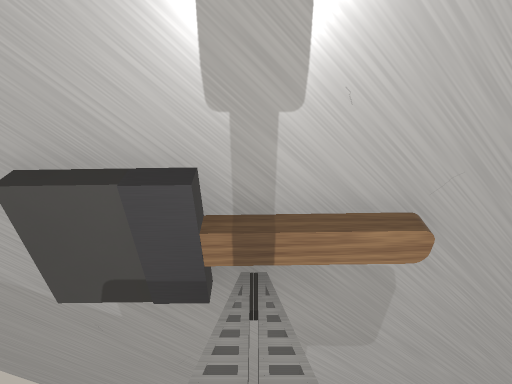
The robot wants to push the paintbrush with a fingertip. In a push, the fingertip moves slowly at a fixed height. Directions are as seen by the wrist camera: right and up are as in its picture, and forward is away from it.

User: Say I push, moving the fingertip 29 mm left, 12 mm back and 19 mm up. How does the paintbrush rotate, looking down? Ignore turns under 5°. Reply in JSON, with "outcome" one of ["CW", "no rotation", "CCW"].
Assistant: {"outcome": "no rotation"}
